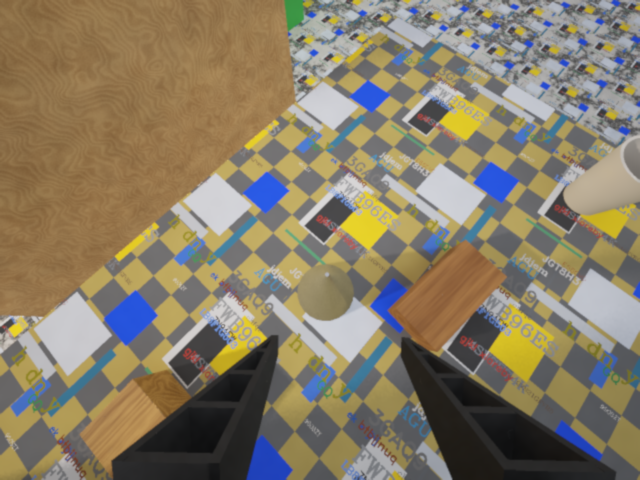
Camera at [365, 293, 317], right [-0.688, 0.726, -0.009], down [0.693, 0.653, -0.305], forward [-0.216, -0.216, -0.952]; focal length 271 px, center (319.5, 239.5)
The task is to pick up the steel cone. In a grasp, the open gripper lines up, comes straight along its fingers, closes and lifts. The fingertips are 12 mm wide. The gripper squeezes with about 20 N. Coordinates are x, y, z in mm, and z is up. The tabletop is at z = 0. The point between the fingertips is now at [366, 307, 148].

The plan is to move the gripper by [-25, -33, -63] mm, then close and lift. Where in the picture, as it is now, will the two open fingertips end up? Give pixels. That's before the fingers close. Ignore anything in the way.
[283, 289] and [367, 290]

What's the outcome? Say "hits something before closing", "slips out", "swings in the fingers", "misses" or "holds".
slips out

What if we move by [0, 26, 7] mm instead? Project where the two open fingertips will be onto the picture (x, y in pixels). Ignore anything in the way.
[309, 380] and [442, 383]

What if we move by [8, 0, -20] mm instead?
[273, 352] and [384, 354]

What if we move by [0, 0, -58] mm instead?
[289, 340] and [380, 341]

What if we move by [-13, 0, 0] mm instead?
[294, 327] and [415, 329]
